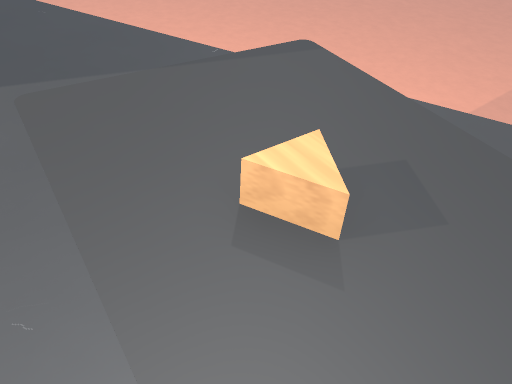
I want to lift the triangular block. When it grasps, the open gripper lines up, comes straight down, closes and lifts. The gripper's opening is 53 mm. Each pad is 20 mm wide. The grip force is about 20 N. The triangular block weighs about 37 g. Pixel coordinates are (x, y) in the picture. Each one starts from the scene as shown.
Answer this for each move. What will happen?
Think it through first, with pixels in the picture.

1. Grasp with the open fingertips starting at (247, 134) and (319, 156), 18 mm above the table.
Way in: a finger hits the triangular block at (320, 141).
Answer: A finger hits the triangular block on the way in.

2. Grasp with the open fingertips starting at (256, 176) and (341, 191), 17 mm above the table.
Way in: a finger hits the triangular block at (249, 159).
Answer: A finger hits the triangular block on the way in.
